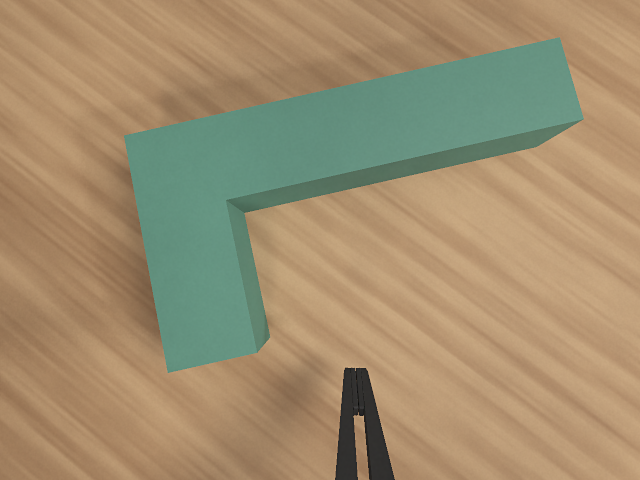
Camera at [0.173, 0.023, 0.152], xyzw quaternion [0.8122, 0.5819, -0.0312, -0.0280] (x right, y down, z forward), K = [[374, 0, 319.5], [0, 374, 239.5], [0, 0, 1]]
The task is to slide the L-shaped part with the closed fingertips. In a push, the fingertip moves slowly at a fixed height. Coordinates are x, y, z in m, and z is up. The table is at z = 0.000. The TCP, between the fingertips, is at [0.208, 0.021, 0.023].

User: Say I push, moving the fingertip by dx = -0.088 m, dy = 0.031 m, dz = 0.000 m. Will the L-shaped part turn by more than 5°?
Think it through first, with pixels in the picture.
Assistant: The push goes from [355, 371] to [356, 103].
In the picture, it goes mostly up.
The center of mass is at [314, 176]. Projected to the push's height, it's at [314, 170].
The push's line passes right of the center of mass.
Pushing up, right of the center of mass, turns it counterclockwise.
Answer: Yes
